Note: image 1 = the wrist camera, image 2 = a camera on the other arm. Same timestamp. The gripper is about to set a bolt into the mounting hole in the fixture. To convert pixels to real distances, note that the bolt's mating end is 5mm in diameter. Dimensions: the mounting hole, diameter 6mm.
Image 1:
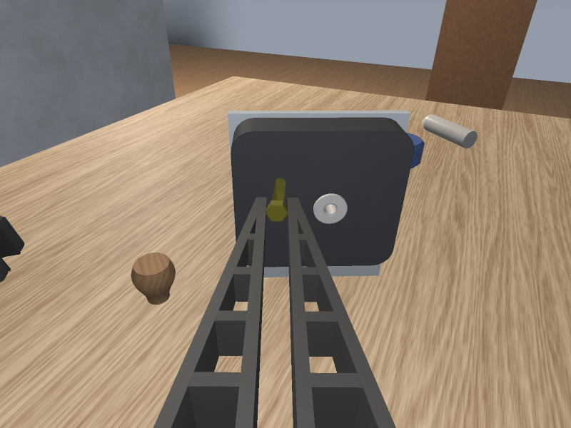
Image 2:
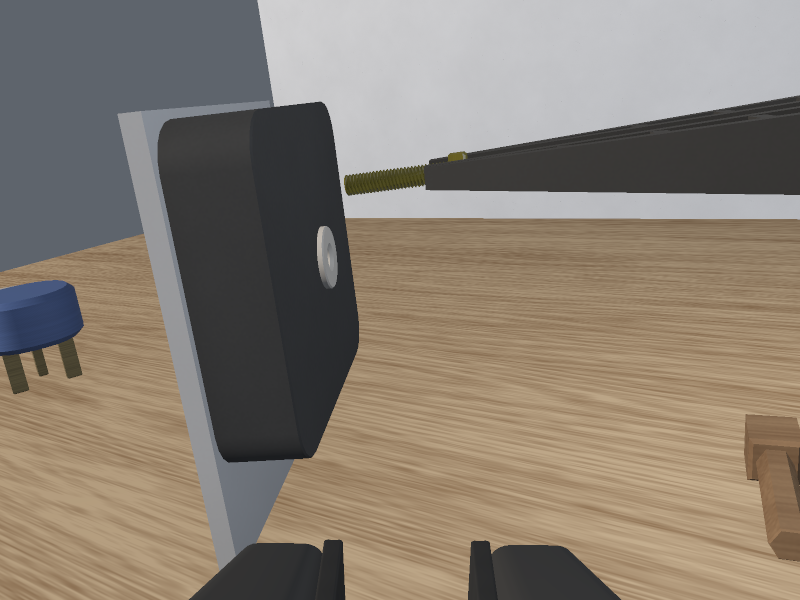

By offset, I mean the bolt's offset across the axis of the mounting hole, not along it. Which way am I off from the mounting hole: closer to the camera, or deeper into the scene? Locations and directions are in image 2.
Closer to the camera.

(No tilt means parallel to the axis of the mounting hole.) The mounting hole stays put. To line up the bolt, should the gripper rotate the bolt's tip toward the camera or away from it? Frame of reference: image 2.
Rotate the tip 5° toward the camera.

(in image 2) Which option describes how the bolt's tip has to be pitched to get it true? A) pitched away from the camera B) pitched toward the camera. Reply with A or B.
B

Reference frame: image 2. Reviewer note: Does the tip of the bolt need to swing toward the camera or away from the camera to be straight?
The tip needs to swing 5° toward the camera.

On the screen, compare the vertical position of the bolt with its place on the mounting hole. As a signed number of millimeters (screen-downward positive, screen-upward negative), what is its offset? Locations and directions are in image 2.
-17.6 mm

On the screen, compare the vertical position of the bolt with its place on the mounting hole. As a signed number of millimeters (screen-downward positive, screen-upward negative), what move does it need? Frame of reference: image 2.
+17.6 mm

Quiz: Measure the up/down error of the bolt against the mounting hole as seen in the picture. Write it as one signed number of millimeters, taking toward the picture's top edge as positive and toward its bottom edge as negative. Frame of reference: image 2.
+17.6 mm
